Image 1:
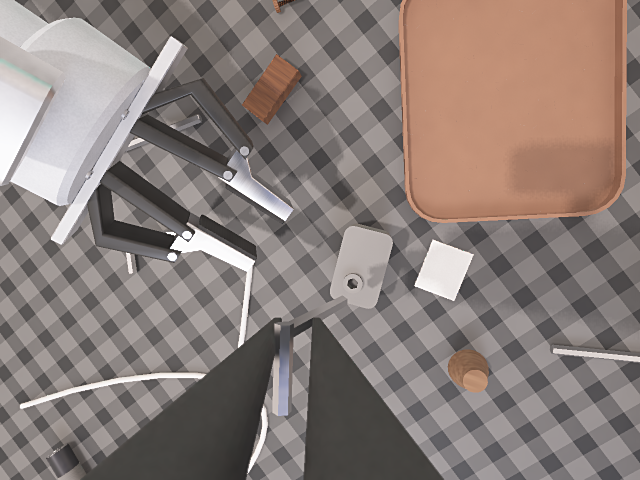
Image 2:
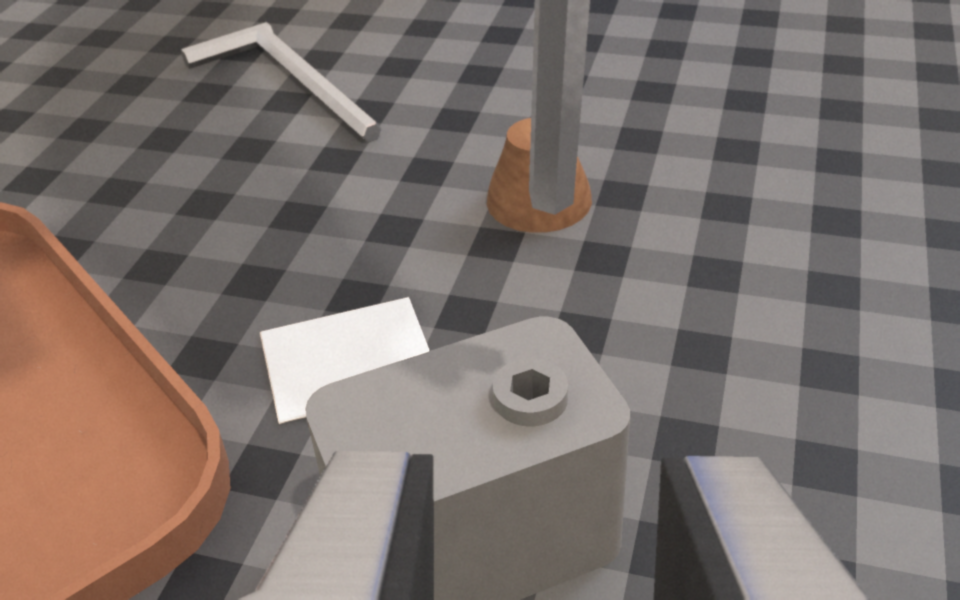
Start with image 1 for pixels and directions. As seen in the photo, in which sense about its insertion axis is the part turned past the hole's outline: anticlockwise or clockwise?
anticlockwise
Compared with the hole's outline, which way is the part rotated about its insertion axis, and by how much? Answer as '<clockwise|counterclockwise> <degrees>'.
counterclockwise 14
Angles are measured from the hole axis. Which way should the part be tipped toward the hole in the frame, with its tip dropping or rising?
rising
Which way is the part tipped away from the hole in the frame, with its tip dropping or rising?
dropping
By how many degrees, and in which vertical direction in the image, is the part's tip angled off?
5° down
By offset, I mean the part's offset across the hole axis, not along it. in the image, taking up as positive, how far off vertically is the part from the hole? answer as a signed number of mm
-2.1 mm
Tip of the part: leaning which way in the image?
Right
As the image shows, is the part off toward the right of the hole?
No
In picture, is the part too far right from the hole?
No
